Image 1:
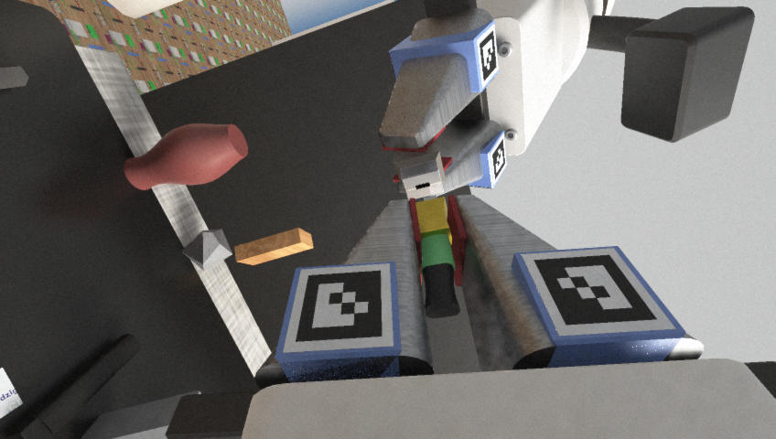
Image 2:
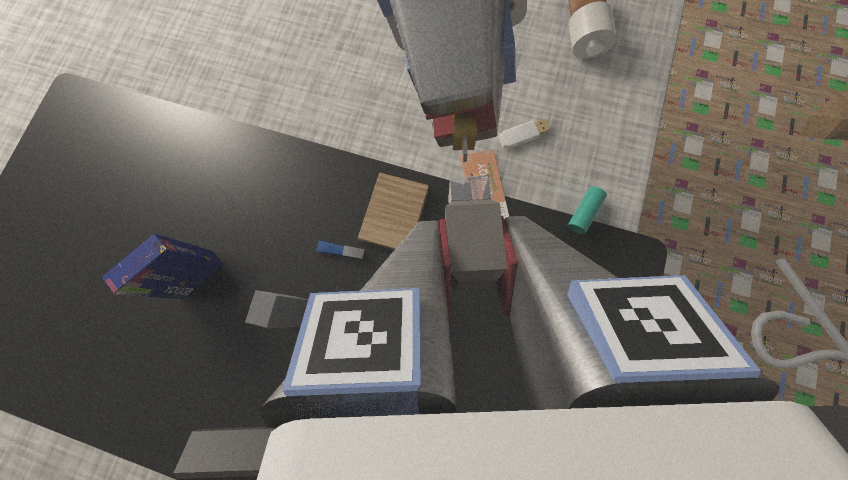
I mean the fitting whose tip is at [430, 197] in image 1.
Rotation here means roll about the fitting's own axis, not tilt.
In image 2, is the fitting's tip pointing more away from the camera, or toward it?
toward
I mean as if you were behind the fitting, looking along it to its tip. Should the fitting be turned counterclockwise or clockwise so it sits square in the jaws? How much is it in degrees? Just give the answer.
clockwise, 12°
